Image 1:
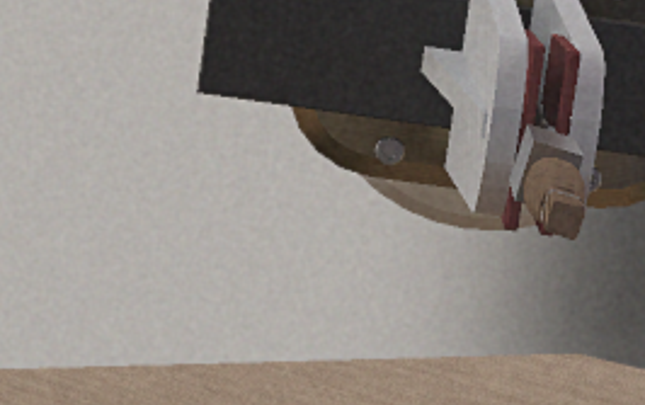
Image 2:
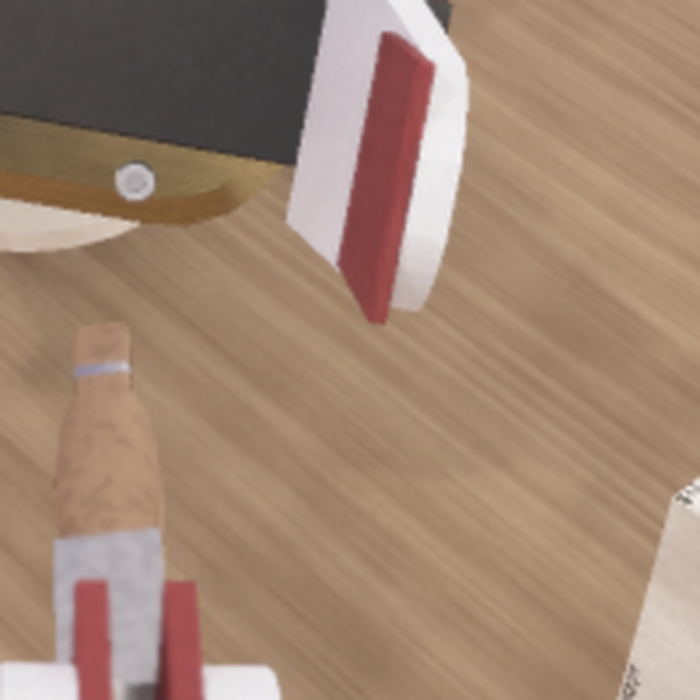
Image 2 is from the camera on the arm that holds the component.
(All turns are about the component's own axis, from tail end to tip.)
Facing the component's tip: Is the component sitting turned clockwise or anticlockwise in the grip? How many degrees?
clockwise, 9°
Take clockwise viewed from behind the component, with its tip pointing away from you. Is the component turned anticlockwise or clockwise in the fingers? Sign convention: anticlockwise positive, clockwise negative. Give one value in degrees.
9
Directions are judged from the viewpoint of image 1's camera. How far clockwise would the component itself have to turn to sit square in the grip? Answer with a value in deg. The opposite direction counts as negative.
-9
